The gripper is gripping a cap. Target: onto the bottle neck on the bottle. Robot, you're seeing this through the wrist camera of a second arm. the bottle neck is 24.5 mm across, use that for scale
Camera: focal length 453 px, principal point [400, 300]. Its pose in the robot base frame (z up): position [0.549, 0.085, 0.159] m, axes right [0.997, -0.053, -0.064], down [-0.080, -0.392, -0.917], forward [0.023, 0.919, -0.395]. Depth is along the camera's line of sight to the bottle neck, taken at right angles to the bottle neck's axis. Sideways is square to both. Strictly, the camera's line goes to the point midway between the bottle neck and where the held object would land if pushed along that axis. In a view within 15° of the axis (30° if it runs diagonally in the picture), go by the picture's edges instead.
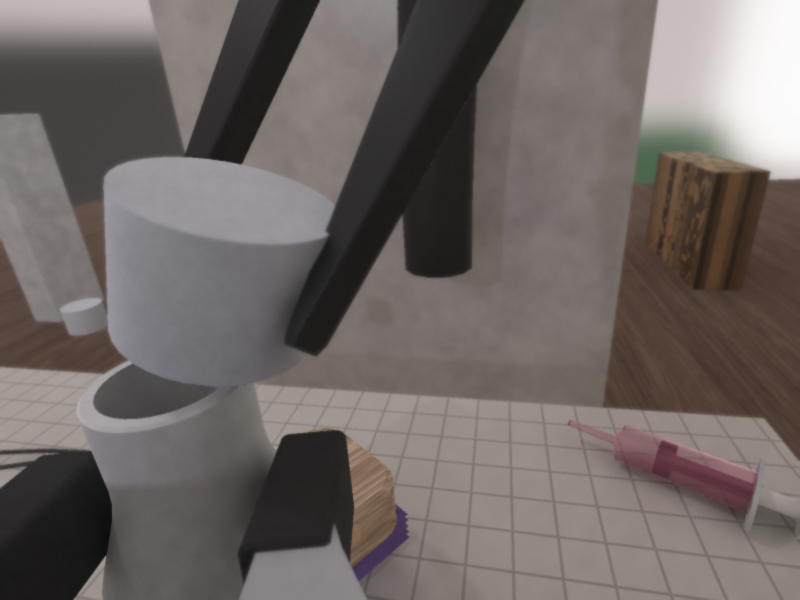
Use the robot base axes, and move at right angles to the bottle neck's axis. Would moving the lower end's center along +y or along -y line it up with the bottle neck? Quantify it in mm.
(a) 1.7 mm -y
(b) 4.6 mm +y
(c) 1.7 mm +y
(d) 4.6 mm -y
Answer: d

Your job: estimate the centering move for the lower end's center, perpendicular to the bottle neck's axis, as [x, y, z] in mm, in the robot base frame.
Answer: [-8.1, -4.6, 0.0]

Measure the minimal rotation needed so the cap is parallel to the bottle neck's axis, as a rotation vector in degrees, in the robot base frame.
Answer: [-7, -19, 0]

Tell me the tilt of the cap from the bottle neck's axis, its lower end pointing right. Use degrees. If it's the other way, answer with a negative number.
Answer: -14

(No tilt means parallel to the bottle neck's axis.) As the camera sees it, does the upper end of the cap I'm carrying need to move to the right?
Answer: No

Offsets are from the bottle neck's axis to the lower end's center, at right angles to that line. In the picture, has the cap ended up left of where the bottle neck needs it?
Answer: No

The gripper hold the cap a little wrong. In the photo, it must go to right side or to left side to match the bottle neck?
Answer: Left side

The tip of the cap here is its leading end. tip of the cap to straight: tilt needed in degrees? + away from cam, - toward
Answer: -15°

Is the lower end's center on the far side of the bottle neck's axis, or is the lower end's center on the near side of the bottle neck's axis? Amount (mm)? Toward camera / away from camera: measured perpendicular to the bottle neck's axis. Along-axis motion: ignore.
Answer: 0.6 mm to the far side

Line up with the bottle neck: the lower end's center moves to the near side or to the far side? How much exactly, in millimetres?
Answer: 0.6 mm to the near side

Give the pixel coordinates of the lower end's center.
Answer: [219, 323]

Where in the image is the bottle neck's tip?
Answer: [167, 378]

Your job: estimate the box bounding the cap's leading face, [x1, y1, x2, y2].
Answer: [108, 276, 314, 387]

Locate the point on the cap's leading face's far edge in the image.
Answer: [208, 276]

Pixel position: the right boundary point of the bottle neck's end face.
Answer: [244, 356]

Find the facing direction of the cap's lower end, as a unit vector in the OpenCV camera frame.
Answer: [-0.27, 0.84, 0.46]

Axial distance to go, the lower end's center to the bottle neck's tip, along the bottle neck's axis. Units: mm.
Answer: 6.6 mm

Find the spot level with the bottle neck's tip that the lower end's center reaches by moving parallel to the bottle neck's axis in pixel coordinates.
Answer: [228, 358]

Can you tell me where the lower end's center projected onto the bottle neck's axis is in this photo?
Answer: [156, 340]
